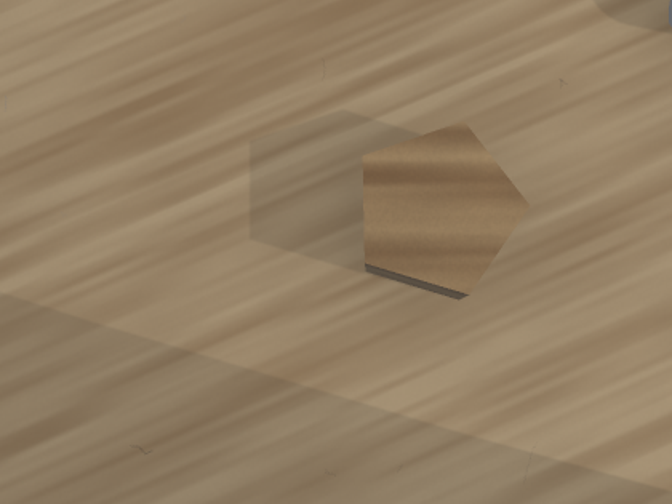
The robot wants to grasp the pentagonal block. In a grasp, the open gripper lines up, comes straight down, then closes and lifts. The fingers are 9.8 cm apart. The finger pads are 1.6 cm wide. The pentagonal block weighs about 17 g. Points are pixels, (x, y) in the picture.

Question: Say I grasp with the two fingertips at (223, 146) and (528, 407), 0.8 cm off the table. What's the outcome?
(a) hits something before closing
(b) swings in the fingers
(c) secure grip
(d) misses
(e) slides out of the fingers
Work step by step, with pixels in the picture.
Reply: Way in: clear.
The fingers overlap it by 1.9 cm from their tips.
They meet a corner or a slope.
That's too steep for friction to hold.
Answer: e
